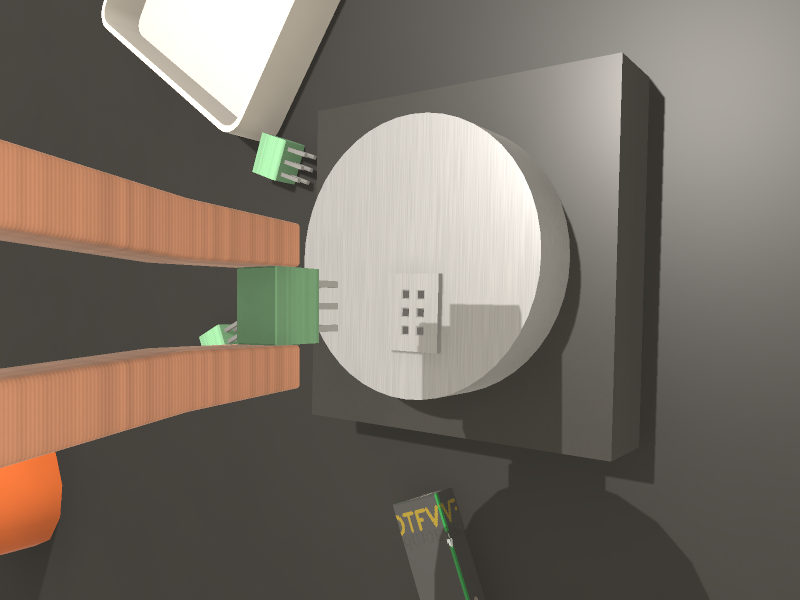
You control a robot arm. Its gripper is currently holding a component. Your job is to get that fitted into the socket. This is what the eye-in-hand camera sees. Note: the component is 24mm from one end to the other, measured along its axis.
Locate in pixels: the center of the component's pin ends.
[326, 306]
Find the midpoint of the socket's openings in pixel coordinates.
[412, 312]
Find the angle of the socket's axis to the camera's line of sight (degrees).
35 degrees
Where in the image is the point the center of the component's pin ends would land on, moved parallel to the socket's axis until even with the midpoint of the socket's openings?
[415, 307]
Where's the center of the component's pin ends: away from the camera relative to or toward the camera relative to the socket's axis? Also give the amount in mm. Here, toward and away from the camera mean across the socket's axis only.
Toward, 0.9 mm
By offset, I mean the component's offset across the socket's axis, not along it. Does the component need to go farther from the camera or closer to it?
Farther from the camera, by 0.9 mm.
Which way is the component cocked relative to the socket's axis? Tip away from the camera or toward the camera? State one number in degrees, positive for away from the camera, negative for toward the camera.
4
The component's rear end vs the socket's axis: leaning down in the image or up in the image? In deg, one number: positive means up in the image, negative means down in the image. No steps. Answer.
0
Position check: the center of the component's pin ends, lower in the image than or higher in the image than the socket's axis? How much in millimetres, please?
Higher, 1.6 mm
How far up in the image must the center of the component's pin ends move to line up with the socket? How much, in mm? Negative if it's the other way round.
-1.6
